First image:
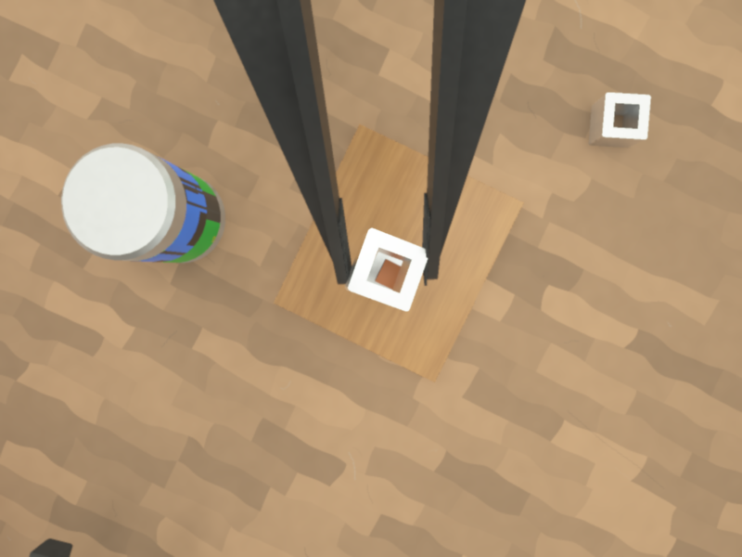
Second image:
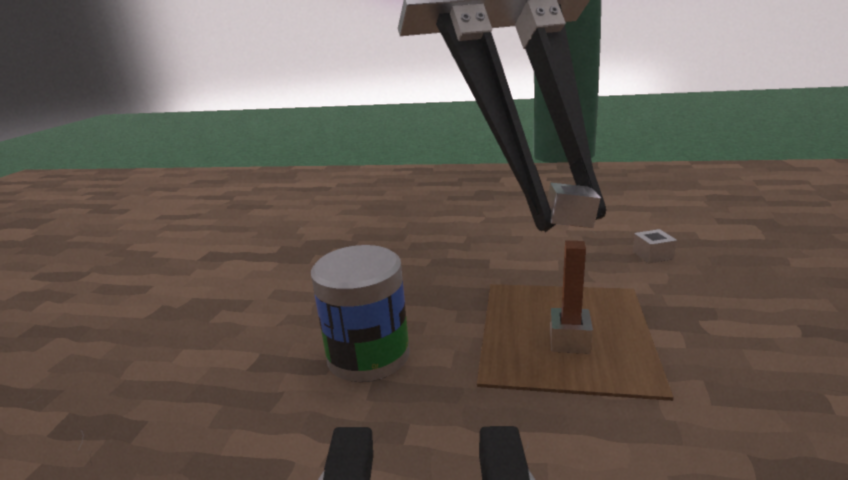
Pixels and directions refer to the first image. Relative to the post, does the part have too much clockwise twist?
No.

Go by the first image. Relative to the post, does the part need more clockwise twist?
Yes.

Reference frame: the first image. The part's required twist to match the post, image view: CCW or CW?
CW

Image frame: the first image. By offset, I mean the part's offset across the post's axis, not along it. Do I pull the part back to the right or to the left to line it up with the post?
right

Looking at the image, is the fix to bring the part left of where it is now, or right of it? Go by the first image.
The fix is to bring it right.

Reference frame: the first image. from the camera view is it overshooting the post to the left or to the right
to the left

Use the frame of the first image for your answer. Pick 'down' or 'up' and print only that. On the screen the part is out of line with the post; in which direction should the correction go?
down

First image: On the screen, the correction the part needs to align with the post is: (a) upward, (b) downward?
(b) downward

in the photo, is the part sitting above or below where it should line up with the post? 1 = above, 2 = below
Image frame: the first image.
1

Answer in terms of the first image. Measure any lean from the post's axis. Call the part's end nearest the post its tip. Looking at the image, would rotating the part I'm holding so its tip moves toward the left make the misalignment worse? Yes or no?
Yes

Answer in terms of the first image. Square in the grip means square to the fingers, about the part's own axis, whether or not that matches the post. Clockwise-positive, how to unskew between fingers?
-23°

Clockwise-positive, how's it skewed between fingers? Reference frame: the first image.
+23°
